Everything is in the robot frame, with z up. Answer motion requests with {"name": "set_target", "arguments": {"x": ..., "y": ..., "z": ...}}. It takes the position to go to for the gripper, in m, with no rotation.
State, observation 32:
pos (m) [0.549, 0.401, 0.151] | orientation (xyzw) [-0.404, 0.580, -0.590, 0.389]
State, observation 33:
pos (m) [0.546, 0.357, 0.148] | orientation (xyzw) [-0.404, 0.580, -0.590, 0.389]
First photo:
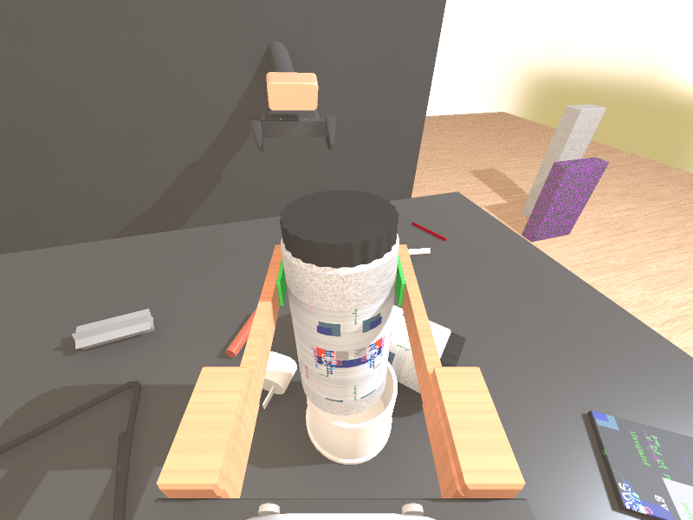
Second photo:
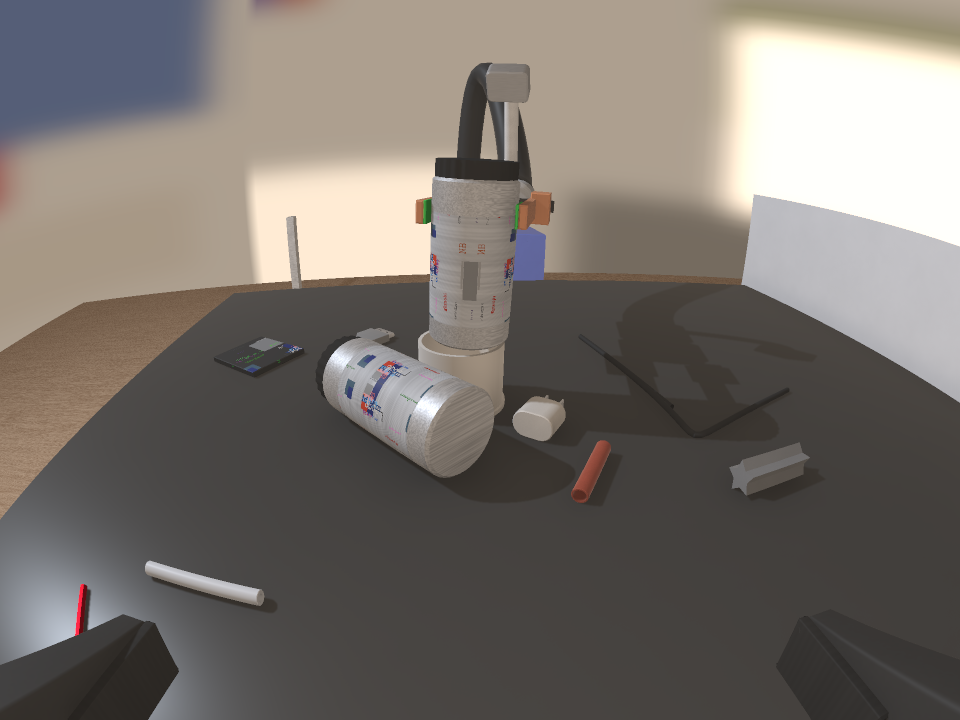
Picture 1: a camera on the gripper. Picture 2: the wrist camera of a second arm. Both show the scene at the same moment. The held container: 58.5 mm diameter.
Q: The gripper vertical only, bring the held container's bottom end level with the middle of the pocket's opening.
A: {"name": "set_target", "arguments": {"x": 0.546, "y": 0.357, "z": 0.143}}
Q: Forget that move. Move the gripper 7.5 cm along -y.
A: {"name": "set_target", "arguments": {"x": 0.546, "y": 0.282, "z": 0.148}}
